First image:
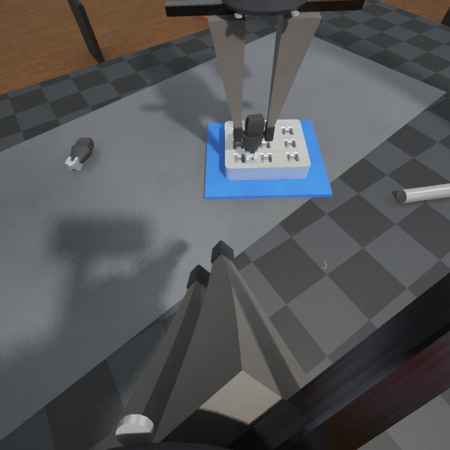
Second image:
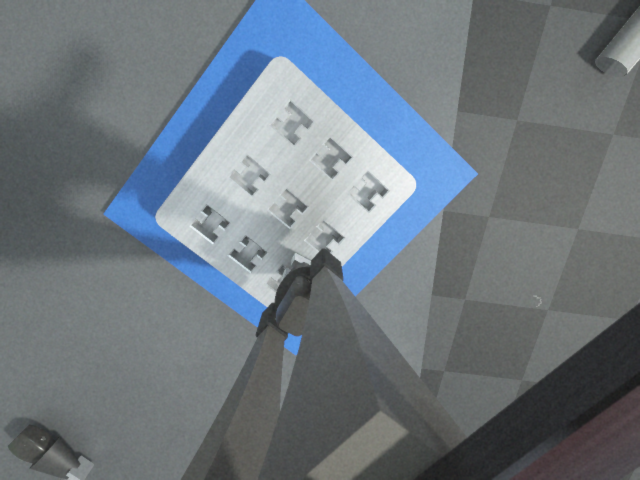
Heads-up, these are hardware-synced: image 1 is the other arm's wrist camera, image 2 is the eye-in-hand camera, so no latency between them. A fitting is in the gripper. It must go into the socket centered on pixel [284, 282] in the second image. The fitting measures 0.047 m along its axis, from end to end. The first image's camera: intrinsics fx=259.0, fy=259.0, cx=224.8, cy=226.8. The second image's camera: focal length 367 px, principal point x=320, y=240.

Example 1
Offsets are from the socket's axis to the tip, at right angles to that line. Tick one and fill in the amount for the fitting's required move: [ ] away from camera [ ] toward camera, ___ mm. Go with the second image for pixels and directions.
Away from camera, 9.7 mm
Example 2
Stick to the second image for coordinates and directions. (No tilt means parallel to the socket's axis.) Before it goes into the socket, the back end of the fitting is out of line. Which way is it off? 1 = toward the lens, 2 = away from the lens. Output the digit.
1
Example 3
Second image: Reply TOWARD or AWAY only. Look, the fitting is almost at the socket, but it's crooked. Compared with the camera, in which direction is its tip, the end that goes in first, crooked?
AWAY
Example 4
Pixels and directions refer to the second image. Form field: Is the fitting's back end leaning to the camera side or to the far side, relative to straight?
The back end leans 3° to the camera side.
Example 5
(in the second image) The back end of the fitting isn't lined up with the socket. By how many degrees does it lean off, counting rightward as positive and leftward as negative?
+2°
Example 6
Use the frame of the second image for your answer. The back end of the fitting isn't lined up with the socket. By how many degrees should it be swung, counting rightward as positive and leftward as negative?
-2°
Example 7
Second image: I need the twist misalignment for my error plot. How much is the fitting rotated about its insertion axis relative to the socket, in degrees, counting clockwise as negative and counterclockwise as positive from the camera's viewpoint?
11°
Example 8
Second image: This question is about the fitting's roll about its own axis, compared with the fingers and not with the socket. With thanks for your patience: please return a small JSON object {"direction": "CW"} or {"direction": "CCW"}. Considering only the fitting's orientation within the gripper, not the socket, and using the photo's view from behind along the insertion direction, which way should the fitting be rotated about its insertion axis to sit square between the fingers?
{"direction": "CW"}
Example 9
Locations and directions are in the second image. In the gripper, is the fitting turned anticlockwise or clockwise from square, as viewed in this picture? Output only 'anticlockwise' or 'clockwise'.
anticlockwise
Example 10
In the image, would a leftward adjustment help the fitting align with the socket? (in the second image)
Yes
